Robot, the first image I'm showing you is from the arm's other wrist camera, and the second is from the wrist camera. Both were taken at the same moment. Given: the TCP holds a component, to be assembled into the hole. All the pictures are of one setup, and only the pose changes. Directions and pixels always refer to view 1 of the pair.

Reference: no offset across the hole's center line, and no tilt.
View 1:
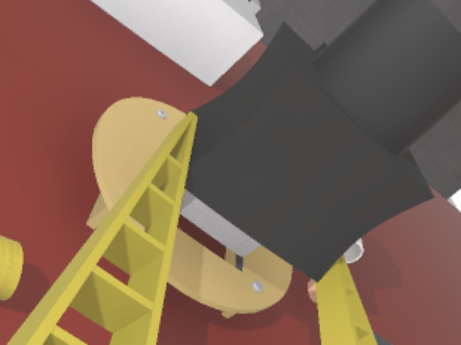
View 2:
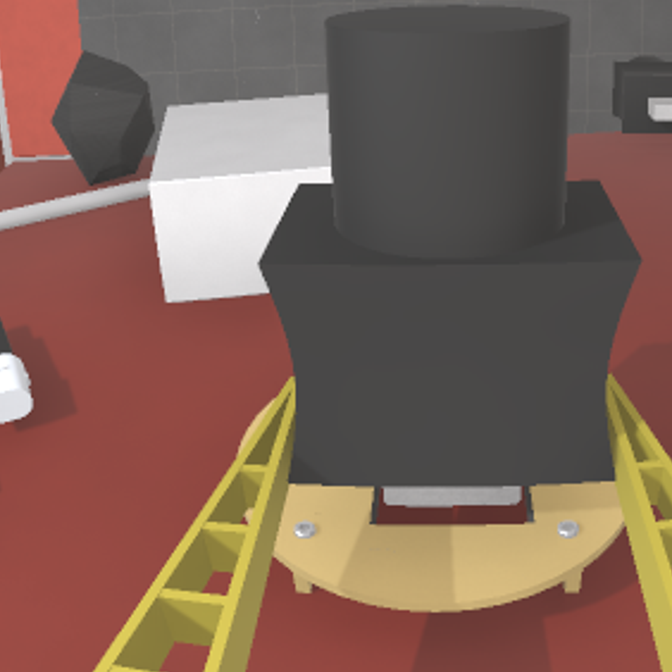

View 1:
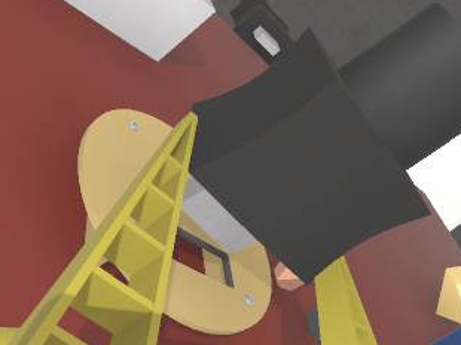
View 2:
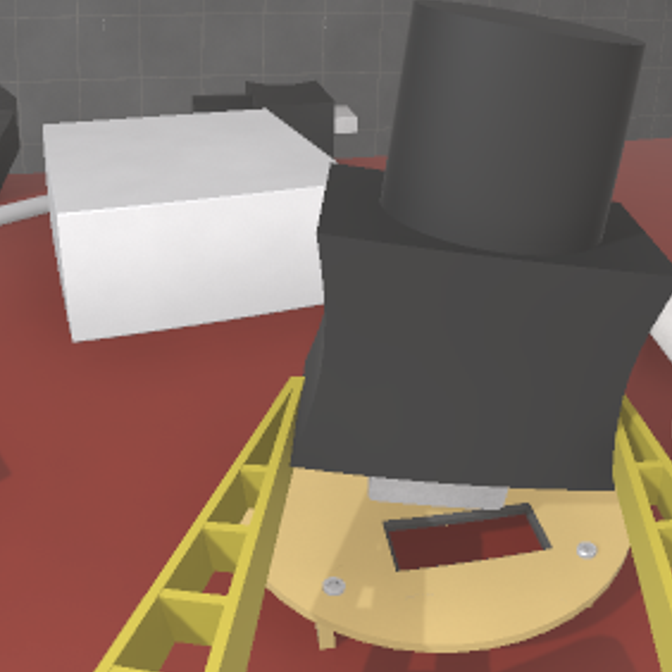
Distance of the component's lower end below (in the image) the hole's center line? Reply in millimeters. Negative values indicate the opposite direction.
-7.8
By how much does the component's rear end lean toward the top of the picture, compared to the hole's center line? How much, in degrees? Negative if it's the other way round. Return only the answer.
-5
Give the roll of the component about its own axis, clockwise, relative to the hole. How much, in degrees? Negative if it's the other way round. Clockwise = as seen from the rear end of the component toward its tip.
10
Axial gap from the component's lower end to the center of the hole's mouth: 9.9 mm

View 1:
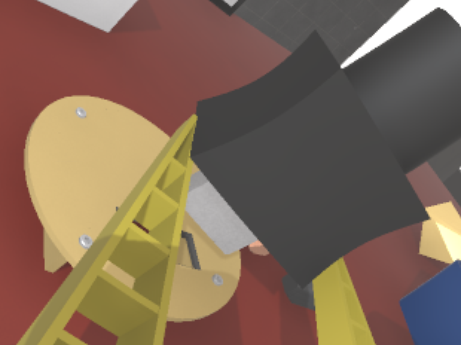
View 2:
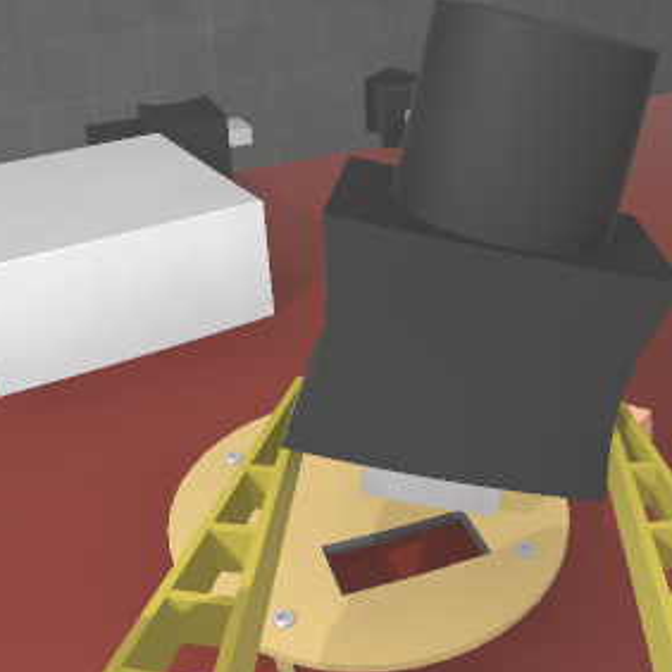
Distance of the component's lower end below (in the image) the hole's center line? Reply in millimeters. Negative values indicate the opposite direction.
3.1
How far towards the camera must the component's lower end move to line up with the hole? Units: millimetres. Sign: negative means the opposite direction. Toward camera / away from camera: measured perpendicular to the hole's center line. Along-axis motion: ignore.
4.6
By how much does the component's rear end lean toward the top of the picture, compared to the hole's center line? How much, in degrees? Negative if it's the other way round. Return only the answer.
-10
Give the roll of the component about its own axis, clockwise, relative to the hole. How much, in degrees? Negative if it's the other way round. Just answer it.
23
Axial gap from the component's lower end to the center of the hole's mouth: 15.1 mm

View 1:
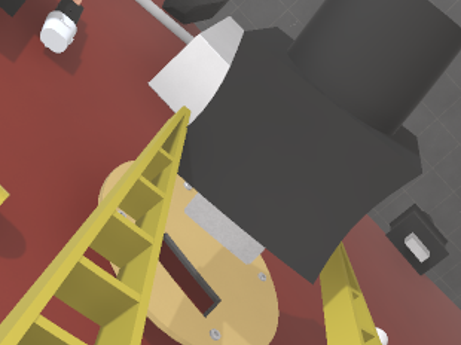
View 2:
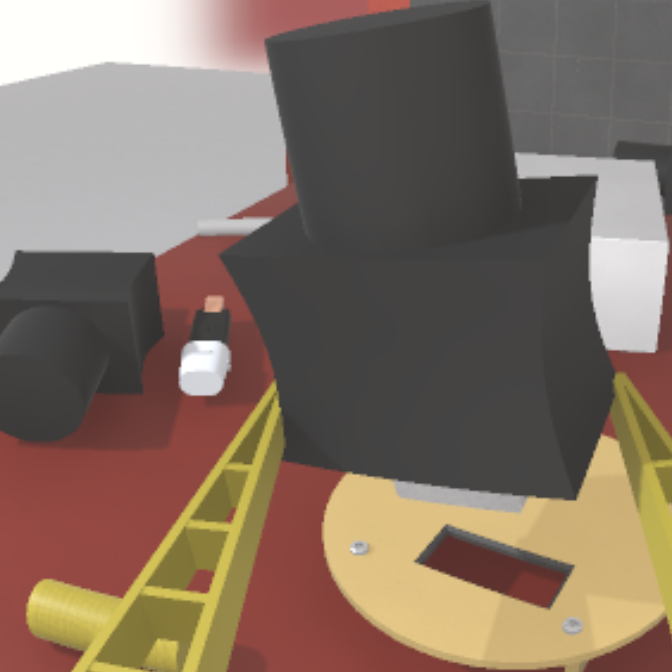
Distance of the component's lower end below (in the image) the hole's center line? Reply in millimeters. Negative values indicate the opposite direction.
-4.4
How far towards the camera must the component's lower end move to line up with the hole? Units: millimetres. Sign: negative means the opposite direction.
-6.2
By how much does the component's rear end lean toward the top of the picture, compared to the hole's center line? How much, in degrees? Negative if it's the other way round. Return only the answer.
9
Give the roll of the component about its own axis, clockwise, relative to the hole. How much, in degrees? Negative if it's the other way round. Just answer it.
-6
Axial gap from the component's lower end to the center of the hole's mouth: 25.2 mm
